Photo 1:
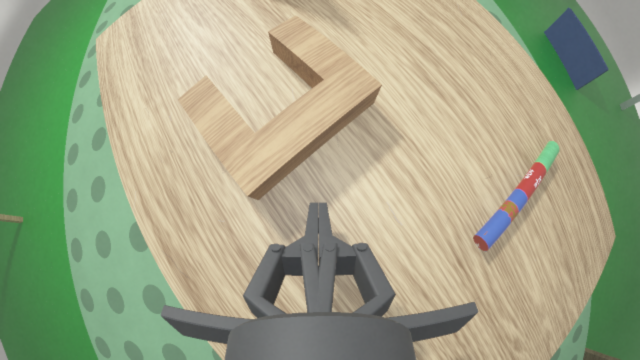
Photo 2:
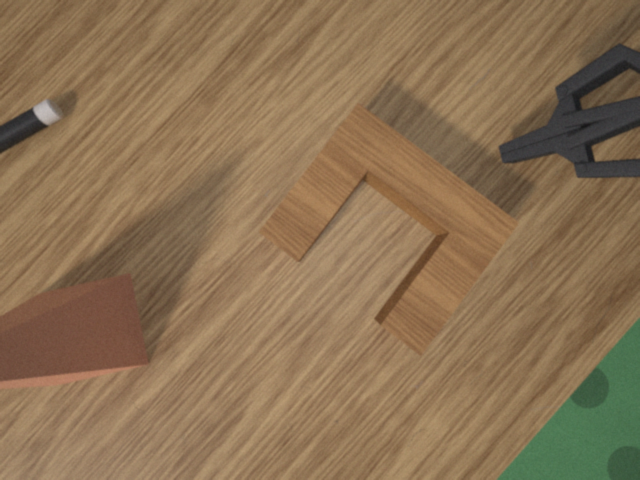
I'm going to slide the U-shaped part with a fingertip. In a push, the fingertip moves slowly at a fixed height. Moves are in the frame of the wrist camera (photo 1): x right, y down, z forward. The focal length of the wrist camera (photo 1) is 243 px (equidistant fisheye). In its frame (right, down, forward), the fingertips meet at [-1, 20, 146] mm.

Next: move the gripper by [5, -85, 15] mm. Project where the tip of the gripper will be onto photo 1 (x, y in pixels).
[326, 87]

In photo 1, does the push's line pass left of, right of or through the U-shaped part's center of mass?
Right of it

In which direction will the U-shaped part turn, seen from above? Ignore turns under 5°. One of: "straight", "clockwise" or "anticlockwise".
anticlockwise

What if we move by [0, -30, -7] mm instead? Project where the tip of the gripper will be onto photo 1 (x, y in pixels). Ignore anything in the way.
[318, 162]

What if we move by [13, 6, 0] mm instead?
[338, 222]

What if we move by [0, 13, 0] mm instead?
[318, 233]
